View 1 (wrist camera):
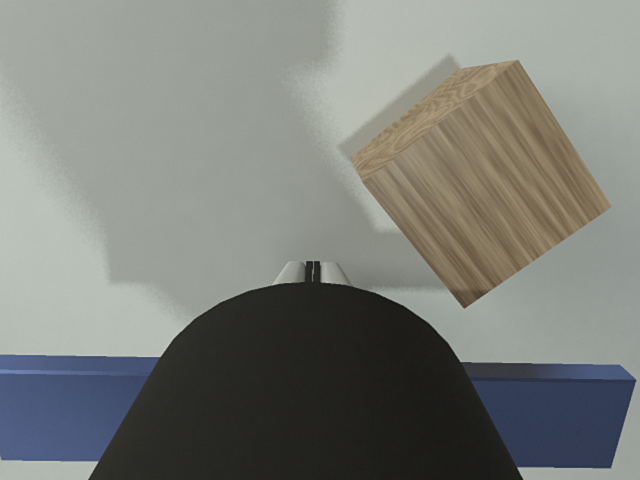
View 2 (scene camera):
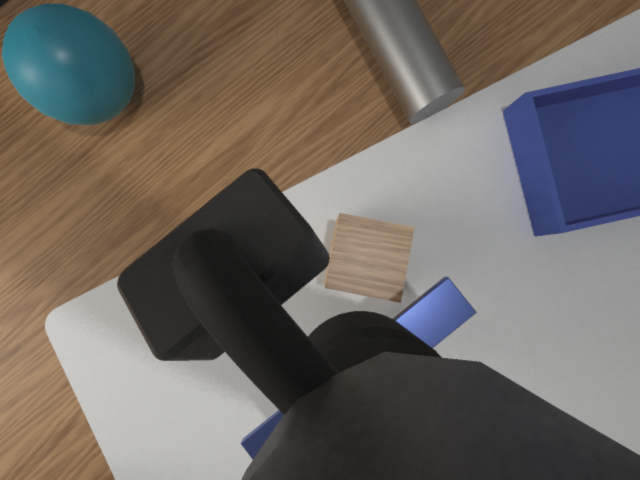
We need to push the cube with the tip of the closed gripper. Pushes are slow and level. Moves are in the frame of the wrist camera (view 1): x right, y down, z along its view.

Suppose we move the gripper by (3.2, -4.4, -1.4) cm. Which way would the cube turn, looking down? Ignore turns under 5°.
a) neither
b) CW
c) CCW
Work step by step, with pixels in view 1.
The push goes from (312, 281) to (416, 143).
In view 1, it goes mostly up.
The center of mass is at (461, 178). Projected to the push's height, it's at (450, 172).
The push's line passes left of the center of mass.
Pushing up, left of the center of mass, turns it clockwise.
Answer: b
